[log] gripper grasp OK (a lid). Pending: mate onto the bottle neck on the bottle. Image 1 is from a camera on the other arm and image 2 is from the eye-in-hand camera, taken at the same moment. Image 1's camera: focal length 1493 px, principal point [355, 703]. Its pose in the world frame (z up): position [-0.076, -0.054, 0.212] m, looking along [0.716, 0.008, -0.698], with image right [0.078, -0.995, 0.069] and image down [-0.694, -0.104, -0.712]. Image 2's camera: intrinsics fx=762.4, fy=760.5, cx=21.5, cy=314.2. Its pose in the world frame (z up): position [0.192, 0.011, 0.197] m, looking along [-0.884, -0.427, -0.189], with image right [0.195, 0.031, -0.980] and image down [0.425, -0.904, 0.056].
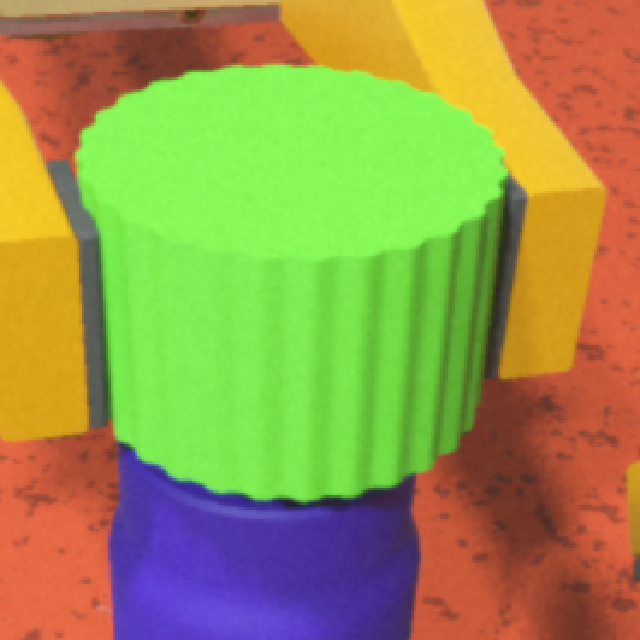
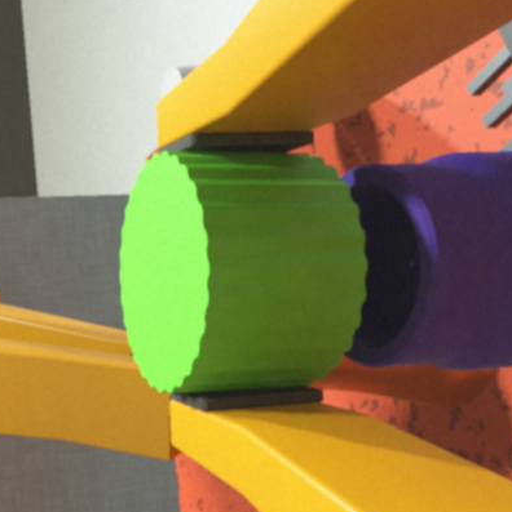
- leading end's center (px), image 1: [289, 383]
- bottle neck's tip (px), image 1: [269, 421]
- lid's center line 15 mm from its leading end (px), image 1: [291, 263]
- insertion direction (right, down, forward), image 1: [-0.07, 0.71, 0.70]
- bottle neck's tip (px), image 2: [361, 266]
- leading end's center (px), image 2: [294, 270]
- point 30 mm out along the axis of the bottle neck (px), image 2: [208, 274]
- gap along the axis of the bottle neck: 9.5 mm
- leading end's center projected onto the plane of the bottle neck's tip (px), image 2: [339, 268]
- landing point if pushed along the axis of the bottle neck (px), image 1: [286, 452]

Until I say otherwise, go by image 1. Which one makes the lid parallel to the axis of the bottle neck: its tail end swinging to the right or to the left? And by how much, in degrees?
1° right

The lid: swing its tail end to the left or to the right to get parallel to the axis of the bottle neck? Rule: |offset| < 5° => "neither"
neither

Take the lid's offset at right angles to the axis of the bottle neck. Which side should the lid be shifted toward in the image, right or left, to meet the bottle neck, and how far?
Left, 2.1 mm

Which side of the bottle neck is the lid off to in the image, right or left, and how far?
Right, 2.1 mm

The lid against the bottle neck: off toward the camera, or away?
toward the camera
